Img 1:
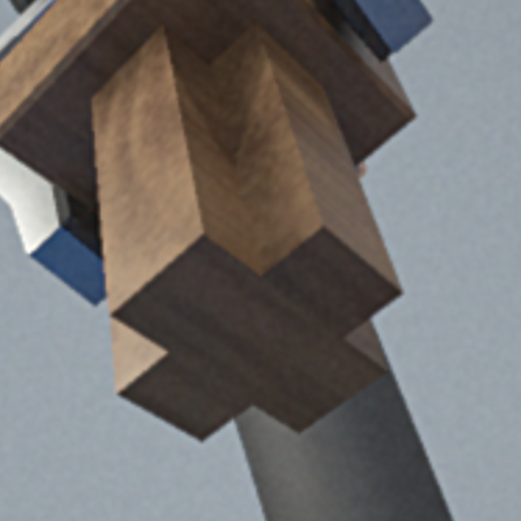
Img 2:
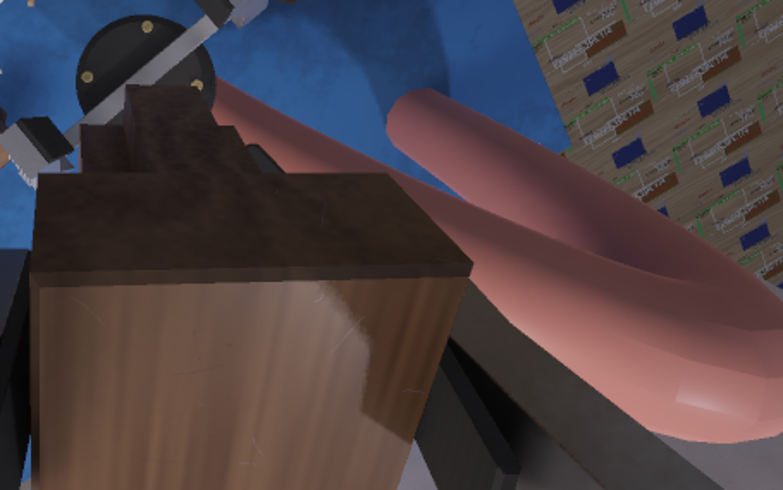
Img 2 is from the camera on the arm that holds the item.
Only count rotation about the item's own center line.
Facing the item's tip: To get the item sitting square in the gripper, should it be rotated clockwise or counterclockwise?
Clockwise

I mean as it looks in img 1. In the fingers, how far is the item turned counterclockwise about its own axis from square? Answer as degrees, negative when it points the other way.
6

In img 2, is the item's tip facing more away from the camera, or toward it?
Away
